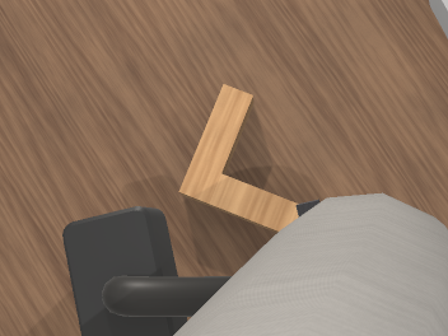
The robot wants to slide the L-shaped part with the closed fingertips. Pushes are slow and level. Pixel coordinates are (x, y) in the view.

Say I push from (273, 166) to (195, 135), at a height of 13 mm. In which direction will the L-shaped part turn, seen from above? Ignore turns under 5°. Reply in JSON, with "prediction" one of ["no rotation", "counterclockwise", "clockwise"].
{"prediction": "counterclockwise"}
